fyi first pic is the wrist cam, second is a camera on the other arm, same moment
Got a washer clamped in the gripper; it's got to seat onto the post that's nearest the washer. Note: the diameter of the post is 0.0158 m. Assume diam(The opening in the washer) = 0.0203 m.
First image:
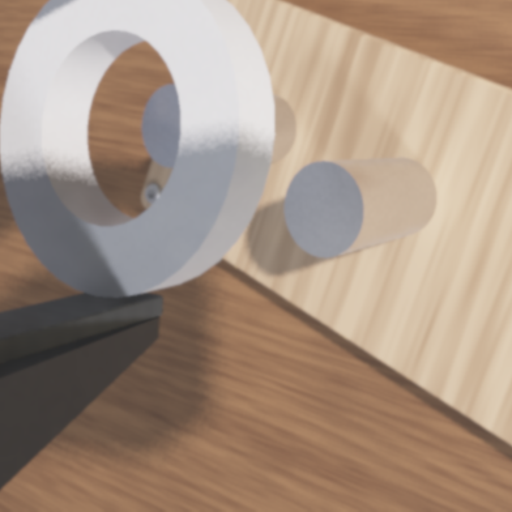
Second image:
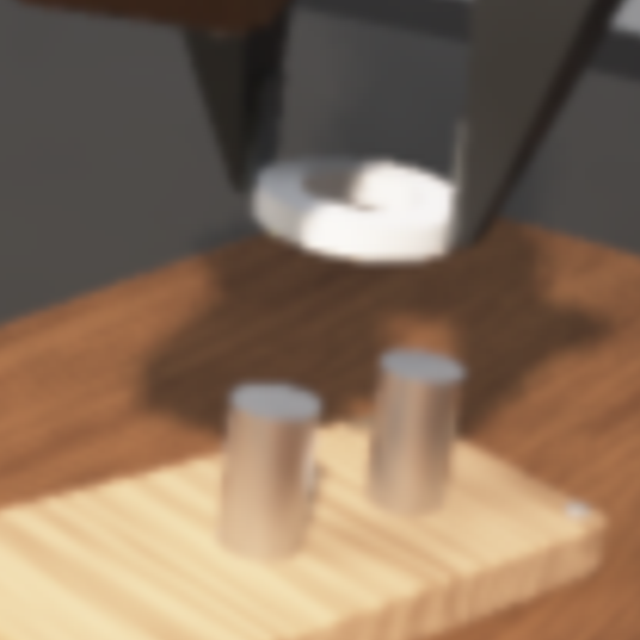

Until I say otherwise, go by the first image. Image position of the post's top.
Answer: (322, 209)

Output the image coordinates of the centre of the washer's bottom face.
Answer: (150, 129)

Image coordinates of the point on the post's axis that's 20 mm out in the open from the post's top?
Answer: (235, 223)

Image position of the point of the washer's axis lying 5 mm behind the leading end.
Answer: (110, 127)

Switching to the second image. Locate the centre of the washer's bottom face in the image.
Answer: (358, 222)

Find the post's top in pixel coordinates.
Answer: (275, 401)

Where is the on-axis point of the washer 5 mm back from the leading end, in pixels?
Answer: (361, 193)

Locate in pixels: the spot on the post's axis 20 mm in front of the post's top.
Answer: (287, 293)

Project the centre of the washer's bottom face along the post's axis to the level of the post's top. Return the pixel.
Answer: (333, 424)

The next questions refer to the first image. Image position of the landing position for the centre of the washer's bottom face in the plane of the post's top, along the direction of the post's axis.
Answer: (334, 134)

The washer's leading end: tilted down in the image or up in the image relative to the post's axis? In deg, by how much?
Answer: 1° down

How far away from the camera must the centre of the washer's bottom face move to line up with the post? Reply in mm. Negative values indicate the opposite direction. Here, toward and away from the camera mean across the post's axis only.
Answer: 3

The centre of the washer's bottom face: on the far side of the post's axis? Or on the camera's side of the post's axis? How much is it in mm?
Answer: 3 mm to the camera's side

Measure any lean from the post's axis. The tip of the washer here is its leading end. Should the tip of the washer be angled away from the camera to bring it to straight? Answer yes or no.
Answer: no

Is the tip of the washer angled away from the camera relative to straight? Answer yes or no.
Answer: yes

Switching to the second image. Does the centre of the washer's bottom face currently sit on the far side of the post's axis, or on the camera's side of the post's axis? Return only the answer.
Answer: camera's side

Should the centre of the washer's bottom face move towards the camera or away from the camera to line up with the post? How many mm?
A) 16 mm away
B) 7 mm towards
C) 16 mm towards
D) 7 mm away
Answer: D
